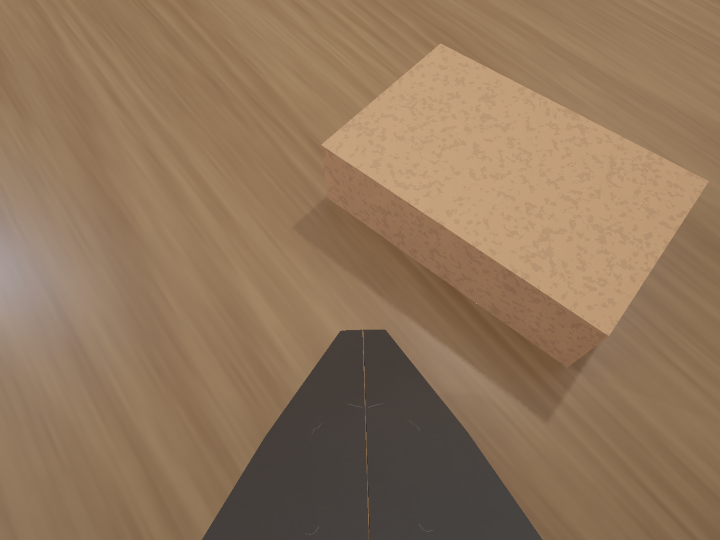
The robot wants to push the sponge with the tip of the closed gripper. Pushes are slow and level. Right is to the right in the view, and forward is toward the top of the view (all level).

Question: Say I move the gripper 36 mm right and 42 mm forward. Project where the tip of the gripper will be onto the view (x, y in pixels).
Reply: (468, 220)

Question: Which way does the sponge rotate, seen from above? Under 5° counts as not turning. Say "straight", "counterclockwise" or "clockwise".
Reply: straight
